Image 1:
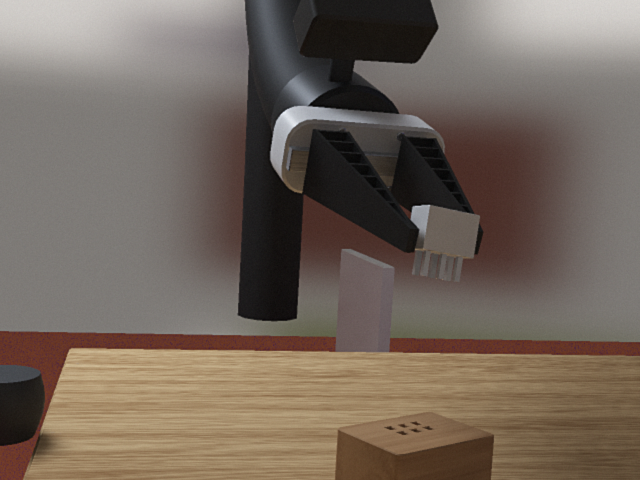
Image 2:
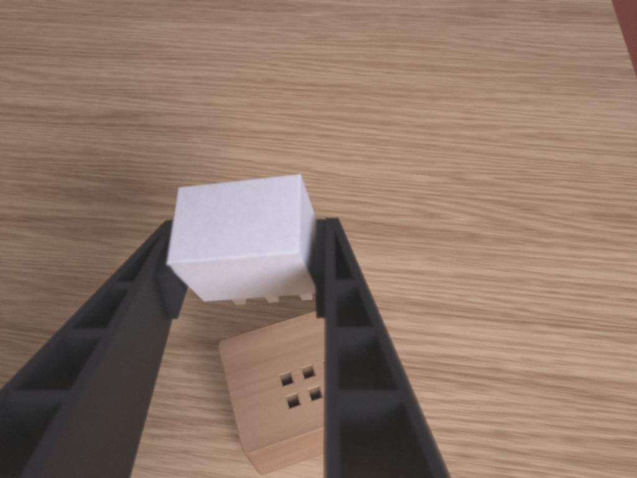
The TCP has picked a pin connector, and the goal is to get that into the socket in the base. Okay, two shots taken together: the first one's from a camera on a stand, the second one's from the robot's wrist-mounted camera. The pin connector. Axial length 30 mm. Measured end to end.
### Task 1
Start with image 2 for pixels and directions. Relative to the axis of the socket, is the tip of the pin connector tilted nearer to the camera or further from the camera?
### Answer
Further

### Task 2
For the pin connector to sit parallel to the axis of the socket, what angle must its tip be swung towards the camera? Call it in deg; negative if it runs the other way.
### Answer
4

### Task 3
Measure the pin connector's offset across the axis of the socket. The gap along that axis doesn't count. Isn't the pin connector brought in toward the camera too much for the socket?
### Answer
No

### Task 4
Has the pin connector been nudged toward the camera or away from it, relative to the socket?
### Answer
Away from it

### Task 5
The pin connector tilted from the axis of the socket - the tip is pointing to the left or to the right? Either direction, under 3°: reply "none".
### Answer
Right

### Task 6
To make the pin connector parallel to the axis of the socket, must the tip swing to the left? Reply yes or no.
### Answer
Yes

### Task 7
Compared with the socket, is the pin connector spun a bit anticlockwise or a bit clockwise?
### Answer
clockwise

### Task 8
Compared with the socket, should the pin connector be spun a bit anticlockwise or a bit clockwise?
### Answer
anticlockwise

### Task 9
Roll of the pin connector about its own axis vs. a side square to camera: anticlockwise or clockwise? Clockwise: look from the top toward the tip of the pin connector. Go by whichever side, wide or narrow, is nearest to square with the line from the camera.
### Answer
Clockwise
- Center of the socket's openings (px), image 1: (410, 428)
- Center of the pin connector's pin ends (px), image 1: (435, 278)
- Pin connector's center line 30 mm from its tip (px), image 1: (445, 211)
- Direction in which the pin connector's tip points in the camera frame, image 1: [-0.16, 0.99, -0.06]
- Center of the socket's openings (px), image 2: (311, 382)
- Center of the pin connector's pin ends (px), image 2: (274, 281)
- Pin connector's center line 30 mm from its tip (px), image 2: (235, 218)
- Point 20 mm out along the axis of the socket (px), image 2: (309, 361)
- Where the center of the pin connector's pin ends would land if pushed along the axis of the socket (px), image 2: (293, 376)
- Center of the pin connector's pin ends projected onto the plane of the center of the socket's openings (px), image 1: (425, 428)

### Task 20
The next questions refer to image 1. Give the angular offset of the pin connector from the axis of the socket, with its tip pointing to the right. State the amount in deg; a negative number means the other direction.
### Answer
-5
